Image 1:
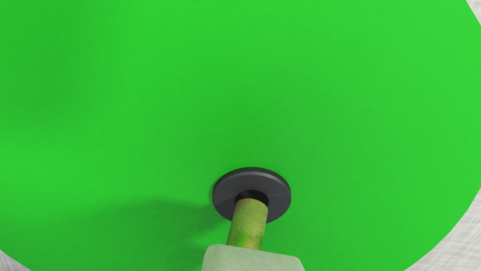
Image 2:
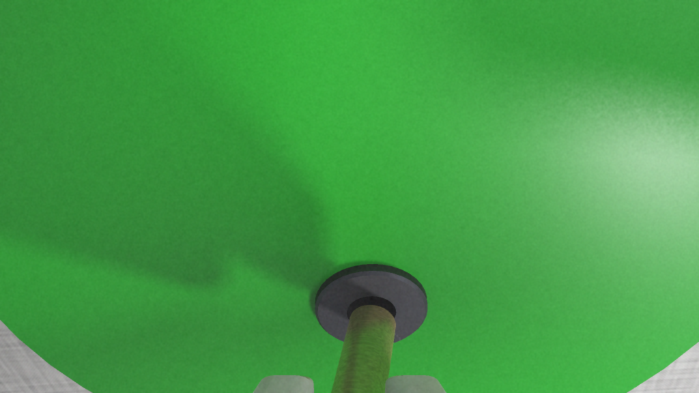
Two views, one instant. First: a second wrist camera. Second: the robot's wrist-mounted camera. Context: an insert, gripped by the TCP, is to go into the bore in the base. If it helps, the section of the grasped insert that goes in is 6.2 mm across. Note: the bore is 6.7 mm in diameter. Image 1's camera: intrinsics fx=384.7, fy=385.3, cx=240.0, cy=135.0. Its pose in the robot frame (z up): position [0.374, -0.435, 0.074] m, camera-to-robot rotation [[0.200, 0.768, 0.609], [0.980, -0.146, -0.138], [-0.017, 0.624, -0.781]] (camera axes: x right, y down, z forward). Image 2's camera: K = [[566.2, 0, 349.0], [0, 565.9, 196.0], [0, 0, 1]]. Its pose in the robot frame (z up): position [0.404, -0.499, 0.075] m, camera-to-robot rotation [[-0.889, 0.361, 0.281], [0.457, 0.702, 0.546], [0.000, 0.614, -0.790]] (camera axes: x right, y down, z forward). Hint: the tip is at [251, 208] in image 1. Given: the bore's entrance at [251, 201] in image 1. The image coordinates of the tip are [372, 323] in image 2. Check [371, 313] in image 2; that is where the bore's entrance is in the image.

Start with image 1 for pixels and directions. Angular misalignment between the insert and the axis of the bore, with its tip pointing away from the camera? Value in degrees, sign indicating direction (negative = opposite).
-7
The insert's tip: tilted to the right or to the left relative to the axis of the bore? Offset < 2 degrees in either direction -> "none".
Right
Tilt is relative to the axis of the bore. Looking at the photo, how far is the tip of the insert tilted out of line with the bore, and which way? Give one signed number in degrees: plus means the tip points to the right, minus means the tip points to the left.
11°
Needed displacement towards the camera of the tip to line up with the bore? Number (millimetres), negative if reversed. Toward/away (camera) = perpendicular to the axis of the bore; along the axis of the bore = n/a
0
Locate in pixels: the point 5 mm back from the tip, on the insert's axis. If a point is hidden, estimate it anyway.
[246, 231]
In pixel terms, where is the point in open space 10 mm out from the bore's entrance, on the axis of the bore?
[252, 246]
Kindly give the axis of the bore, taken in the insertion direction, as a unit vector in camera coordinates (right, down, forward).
[0.02, -0.62, 0.78]
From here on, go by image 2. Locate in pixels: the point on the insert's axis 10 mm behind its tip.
[361, 380]
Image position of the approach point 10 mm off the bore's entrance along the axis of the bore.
[373, 377]
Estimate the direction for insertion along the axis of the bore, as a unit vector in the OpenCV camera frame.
[0.00, -0.61, 0.79]
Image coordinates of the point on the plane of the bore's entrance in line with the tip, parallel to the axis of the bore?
[372, 313]
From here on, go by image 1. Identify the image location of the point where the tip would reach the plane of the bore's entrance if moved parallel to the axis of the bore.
[251, 201]
